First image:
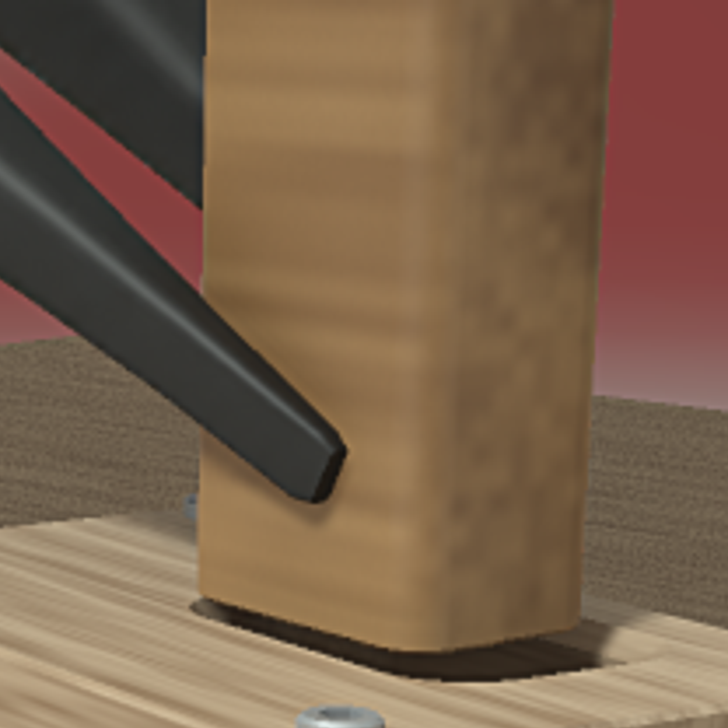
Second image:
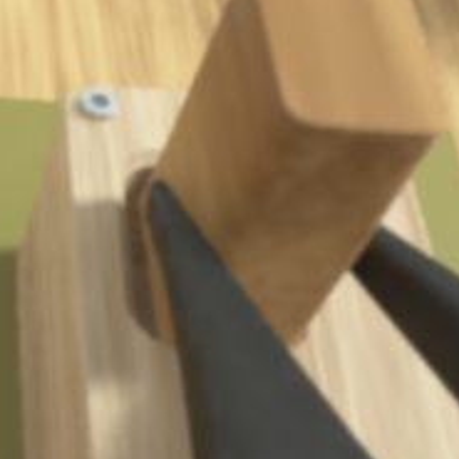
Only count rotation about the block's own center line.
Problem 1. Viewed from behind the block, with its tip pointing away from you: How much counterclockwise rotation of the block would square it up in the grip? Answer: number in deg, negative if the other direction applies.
4
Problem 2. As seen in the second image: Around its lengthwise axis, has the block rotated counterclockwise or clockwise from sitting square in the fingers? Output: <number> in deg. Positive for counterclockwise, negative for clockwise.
-4
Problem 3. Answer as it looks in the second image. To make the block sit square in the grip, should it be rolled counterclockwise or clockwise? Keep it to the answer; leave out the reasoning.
counterclockwise
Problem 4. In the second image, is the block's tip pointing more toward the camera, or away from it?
away
